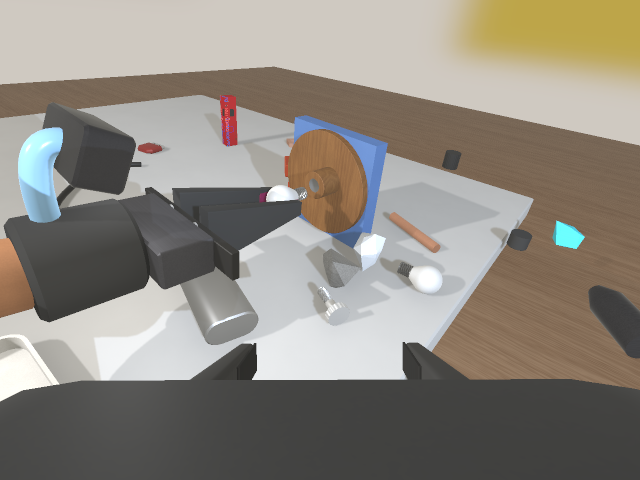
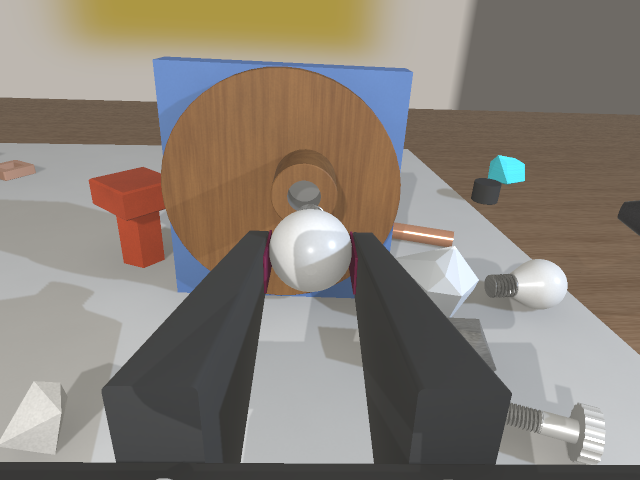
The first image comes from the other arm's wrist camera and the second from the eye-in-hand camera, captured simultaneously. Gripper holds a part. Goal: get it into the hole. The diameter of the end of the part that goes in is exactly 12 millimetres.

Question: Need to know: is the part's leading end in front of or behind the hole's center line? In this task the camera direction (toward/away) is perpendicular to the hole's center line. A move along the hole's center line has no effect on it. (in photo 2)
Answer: behind
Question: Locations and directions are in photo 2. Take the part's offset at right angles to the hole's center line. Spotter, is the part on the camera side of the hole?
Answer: No
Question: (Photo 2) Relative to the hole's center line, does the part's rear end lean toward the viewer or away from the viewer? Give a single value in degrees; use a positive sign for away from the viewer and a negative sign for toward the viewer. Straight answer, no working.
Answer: -2
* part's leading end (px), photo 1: [303, 192]
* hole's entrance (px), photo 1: [313, 185]
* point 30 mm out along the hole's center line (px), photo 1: [290, 193]
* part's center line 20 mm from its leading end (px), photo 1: [287, 197]
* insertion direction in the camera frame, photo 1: [0.70, -0.33, 0.63]
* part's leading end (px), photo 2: [310, 218]
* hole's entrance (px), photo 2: [304, 196]
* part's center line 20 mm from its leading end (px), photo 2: [310, 240]
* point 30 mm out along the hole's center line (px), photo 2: [302, 228]
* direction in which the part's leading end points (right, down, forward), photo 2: [-0.02, -0.41, 0.91]
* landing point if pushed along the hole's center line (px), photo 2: [310, 202]
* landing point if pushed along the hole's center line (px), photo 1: [315, 188]
